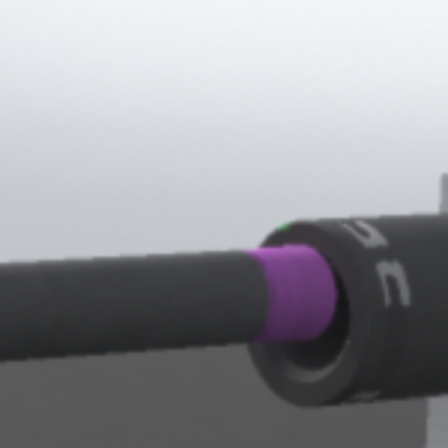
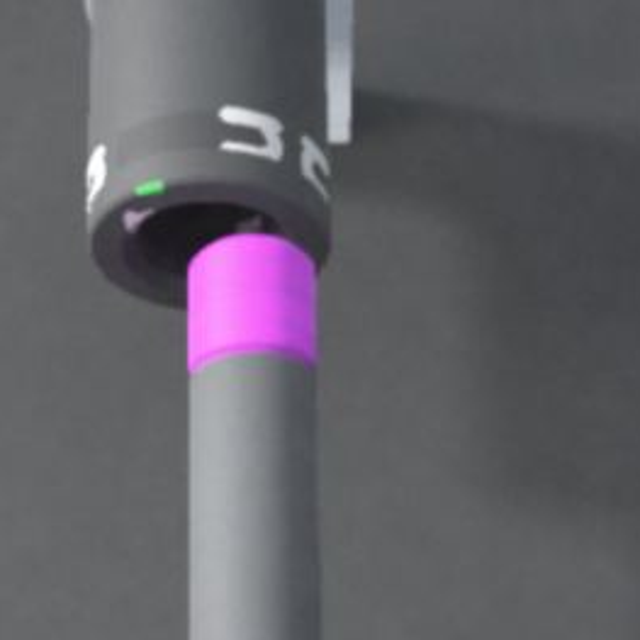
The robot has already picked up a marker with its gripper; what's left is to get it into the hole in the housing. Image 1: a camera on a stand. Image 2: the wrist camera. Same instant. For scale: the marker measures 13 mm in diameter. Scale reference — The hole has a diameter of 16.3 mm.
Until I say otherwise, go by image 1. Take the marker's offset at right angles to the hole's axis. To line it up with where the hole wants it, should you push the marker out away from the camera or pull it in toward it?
Push out
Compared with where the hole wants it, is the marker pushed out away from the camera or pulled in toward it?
Pulled in
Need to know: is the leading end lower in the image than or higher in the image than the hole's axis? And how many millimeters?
2.9 mm higher
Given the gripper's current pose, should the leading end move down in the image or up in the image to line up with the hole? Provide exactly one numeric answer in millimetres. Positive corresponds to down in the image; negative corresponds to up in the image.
2.9
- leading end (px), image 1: [308, 292]
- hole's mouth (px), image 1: [302, 314]
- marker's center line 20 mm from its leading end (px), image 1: [201, 299]
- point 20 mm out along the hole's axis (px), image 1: [196, 321]
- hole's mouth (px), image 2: [209, 253]
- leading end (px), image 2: [252, 263]
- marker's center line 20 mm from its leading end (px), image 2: [254, 443]
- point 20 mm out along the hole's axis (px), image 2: [210, 425]
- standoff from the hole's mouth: 3.8 mm
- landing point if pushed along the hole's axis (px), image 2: [251, 231]
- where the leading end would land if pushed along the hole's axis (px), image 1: [327, 291]
